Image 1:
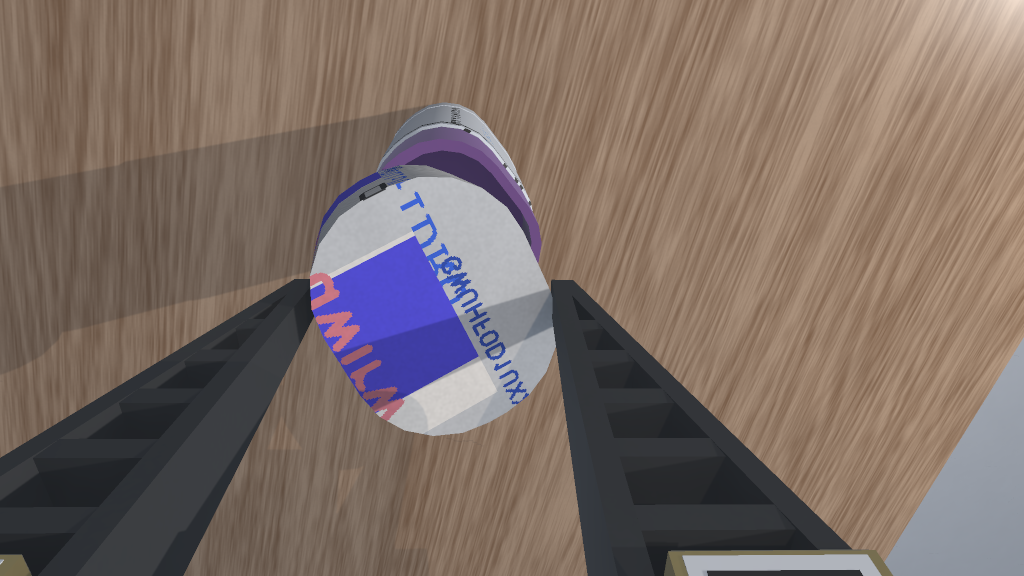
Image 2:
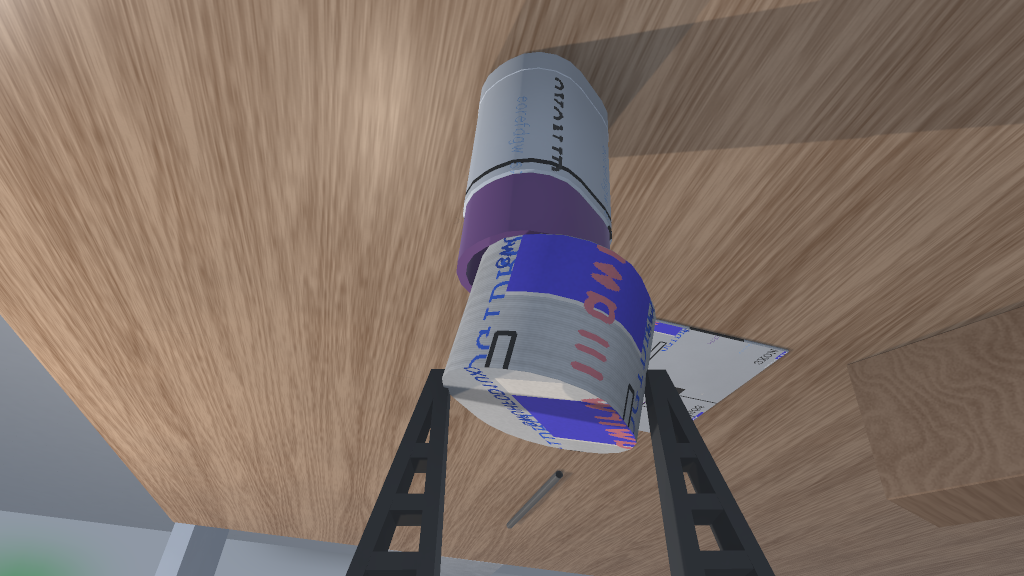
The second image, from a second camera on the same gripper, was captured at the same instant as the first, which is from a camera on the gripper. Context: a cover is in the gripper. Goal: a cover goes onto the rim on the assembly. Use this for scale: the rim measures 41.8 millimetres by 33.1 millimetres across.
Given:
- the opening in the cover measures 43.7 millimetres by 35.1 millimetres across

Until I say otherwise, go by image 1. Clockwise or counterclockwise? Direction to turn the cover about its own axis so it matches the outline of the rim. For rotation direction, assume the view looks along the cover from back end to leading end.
Counterclockwise

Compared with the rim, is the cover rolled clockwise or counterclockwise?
Clockwise

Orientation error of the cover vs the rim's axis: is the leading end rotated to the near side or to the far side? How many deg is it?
8 deg to the far side

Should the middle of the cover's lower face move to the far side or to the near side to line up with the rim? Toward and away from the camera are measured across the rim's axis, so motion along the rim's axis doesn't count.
Near side

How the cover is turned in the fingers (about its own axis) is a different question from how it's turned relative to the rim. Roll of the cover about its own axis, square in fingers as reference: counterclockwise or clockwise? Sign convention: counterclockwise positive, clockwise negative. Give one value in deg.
25
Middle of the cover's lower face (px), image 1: [419, 272]
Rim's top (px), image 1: [455, 231]
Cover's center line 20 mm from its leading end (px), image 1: [432, 296]
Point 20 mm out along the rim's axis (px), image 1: [455, 262]
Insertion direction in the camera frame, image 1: [-0.09, -0.39, 0.92]
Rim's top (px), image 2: [535, 285]
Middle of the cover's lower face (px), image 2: [569, 292]
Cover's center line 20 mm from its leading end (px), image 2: [550, 369]
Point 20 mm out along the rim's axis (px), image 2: [531, 354]
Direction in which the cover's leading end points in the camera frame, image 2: [0.25, -0.85, 0.47]
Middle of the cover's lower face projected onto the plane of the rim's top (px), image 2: [569, 270]
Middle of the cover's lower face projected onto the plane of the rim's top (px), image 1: [420, 262]
